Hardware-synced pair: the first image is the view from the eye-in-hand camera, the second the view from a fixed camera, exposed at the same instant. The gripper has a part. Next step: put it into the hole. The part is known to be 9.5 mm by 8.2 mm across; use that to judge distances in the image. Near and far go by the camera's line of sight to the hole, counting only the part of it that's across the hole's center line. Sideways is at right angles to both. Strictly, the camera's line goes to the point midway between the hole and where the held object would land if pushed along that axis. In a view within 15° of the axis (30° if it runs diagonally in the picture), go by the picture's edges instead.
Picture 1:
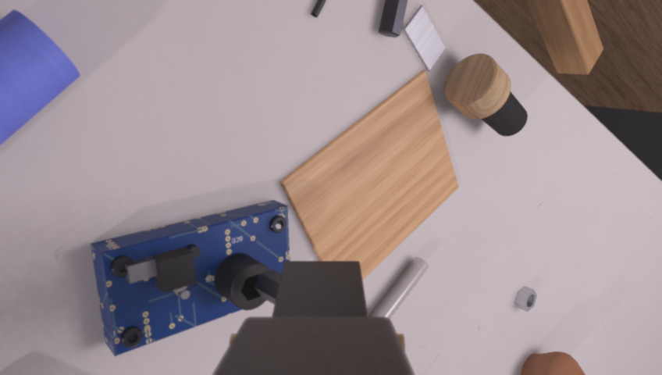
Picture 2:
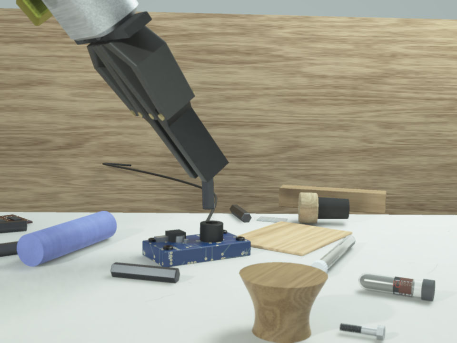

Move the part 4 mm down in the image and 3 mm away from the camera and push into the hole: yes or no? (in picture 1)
No. Tilt the part's back end 2.4 degrees down in the image and 3.5 degrees away from the camera, pivoting on its leading end. Then make that move, and push it straight in.
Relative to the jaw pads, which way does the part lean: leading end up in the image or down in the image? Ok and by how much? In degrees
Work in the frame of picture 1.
Down, 4.2 degrees
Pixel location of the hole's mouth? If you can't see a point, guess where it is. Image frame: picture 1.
[253, 287]
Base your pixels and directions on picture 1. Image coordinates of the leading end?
[267, 283]
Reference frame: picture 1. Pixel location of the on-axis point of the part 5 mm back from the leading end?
[275, 287]
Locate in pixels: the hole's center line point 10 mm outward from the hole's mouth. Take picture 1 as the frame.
[269, 298]
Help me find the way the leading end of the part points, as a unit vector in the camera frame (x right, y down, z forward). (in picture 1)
[-0.60, -0.14, 0.78]
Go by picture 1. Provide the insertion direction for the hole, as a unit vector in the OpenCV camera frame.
[-0.62, -0.21, 0.76]
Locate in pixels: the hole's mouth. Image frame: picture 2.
[211, 222]
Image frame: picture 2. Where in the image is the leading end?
[208, 208]
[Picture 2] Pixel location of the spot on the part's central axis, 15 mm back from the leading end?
[207, 187]
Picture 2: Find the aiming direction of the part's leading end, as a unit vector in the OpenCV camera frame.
[0.03, 1.00, 0.08]
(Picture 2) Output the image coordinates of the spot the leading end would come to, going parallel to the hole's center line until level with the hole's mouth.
[208, 221]
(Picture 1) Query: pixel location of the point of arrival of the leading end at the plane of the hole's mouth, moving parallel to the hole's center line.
[252, 273]
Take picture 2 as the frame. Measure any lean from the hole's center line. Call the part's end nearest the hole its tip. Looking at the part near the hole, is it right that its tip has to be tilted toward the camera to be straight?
No
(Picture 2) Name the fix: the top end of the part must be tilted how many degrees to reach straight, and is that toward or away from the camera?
3.2 degrees toward the camera
